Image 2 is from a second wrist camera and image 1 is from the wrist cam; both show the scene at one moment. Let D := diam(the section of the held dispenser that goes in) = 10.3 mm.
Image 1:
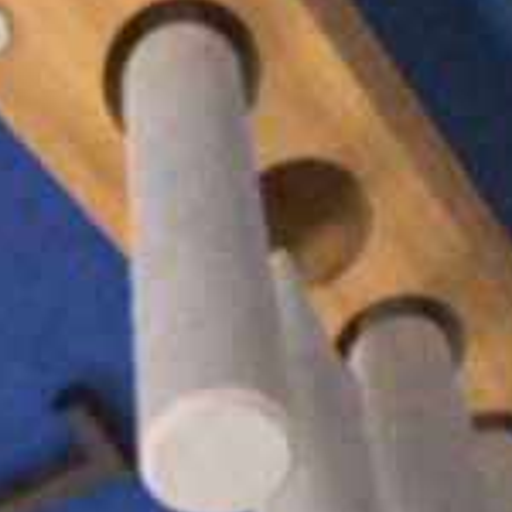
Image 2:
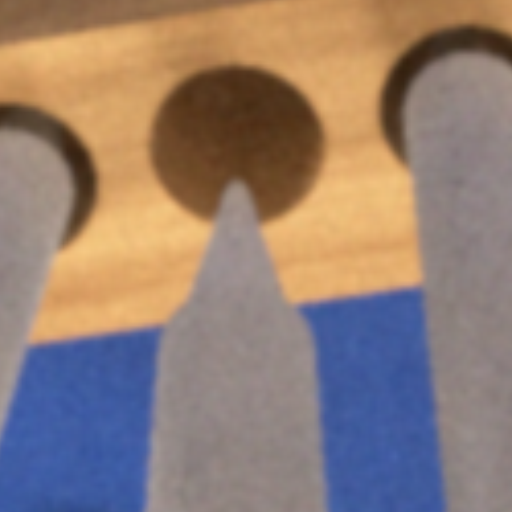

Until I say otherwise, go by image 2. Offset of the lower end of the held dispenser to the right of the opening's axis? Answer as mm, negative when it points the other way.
0
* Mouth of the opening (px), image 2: (236, 147)
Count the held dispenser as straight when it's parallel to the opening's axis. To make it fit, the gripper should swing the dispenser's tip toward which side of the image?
Right
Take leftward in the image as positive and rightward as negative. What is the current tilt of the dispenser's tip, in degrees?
3°
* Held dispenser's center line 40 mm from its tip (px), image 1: (314, 490)
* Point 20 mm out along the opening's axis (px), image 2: (224, 251)
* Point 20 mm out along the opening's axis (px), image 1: (316, 323)
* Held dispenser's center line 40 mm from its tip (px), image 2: (236, 469)
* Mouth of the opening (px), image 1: (298, 228)
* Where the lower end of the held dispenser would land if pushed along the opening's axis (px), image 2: (238, 172)
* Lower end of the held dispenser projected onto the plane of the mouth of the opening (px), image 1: (277, 240)
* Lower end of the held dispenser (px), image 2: (236, 191)
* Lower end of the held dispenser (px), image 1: (280, 257)
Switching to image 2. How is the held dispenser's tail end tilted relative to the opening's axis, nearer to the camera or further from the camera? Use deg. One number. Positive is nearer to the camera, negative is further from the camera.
-1
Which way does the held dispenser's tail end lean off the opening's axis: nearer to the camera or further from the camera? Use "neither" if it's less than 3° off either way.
neither
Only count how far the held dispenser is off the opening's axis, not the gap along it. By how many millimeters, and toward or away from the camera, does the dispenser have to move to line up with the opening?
3 mm toward the camera.
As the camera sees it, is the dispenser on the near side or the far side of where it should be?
the far side
